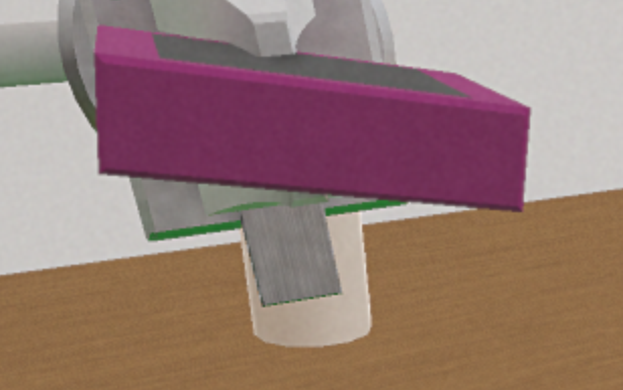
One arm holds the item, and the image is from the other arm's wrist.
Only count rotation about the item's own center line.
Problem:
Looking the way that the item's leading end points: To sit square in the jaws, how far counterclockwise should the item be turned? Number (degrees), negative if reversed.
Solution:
-13.5
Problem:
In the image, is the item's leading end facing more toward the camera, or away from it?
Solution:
Toward
